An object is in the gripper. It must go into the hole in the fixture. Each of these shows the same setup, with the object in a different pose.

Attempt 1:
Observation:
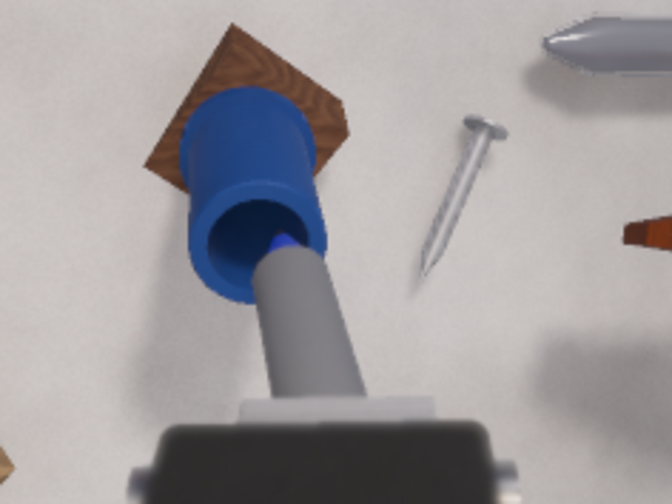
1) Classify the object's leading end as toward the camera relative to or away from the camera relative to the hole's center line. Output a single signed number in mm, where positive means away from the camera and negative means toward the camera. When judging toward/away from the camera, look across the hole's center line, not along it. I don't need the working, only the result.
-5.0
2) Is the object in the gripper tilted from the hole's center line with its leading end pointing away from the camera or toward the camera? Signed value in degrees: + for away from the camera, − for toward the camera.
1
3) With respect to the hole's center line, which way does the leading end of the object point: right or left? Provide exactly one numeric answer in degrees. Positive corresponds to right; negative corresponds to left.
-2

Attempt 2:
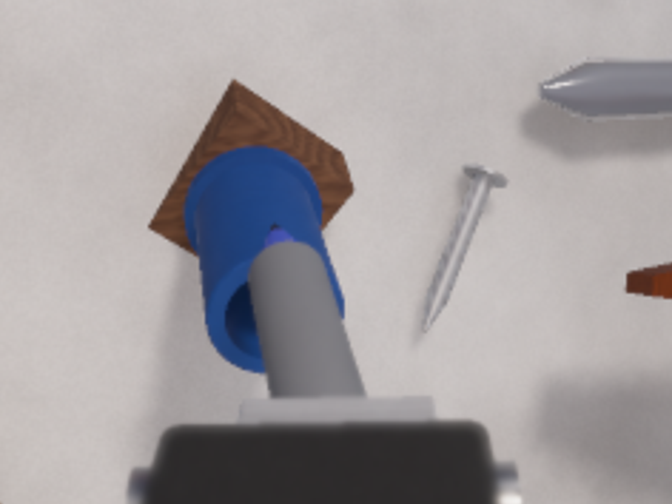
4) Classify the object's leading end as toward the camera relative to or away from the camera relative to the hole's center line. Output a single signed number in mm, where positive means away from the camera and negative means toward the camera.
-16.3
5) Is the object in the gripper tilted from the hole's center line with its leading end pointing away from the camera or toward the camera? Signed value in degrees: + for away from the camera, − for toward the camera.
0
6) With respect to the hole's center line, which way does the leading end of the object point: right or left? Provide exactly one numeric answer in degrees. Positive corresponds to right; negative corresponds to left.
0

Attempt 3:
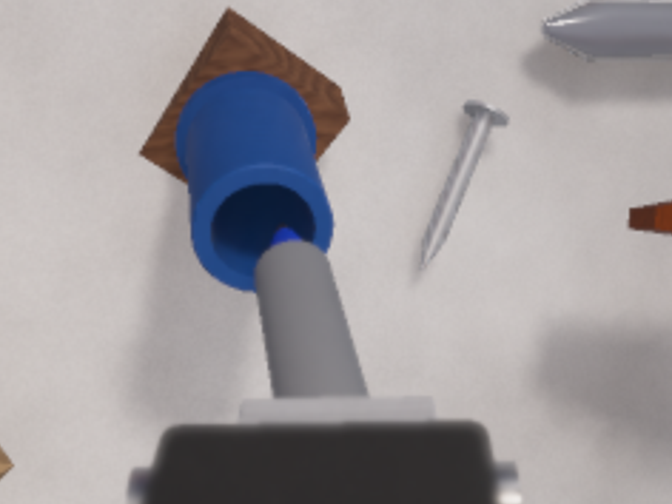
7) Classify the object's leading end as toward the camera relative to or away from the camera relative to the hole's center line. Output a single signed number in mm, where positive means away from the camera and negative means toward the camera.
-1.3
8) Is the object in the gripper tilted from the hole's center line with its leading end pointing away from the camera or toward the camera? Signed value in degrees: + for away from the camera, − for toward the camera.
0
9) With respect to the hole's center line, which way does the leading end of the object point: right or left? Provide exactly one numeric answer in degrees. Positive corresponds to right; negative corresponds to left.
0

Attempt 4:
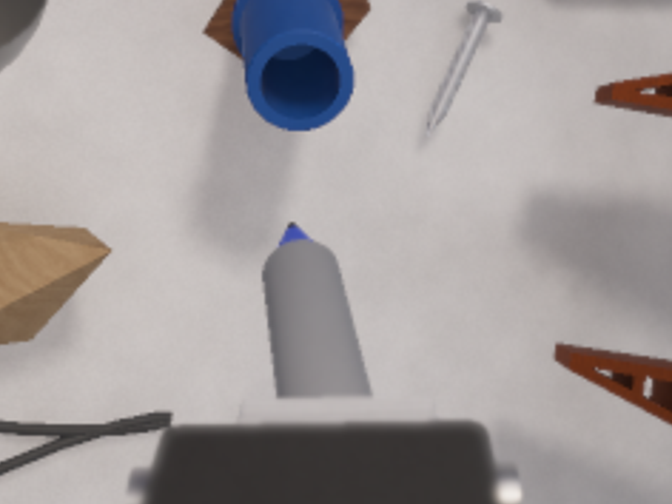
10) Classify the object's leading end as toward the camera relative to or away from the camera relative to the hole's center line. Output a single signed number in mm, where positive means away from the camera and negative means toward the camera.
-1.1
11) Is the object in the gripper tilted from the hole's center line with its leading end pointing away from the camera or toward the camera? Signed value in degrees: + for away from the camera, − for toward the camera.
3
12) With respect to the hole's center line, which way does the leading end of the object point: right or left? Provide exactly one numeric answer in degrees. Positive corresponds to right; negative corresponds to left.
-1

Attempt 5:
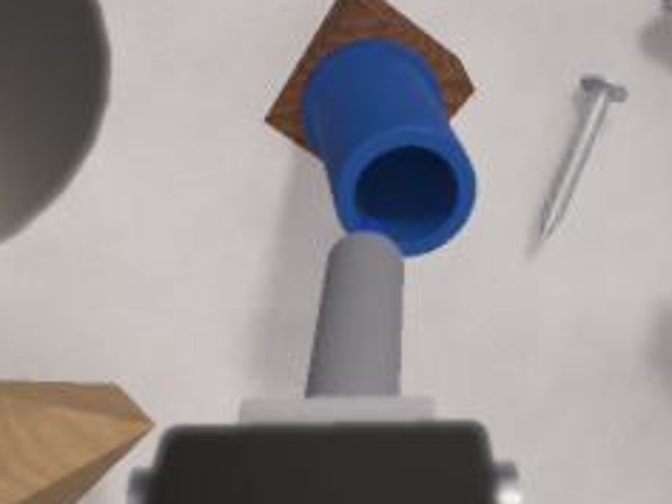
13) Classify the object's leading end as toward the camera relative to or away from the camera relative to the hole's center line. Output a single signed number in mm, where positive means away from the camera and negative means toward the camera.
0.8
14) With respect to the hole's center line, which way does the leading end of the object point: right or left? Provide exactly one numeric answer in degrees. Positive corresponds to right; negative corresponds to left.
10
